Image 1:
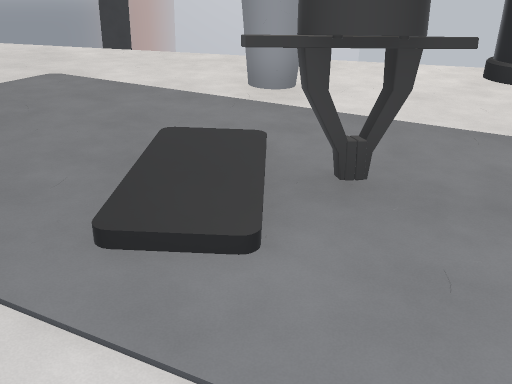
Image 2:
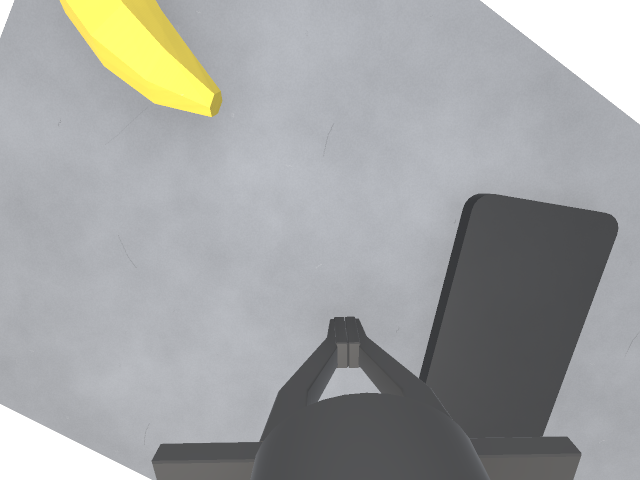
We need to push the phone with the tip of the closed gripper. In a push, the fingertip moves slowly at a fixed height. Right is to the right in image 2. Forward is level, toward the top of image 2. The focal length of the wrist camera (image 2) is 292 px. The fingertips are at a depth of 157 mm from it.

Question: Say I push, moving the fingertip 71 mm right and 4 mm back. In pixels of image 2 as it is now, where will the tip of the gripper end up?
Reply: (476, 334)

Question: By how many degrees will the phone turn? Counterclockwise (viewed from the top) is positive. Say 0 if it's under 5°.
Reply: 0

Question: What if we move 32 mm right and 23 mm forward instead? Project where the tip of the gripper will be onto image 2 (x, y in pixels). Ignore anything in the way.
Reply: (407, 287)

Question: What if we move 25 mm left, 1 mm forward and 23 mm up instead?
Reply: (293, 349)
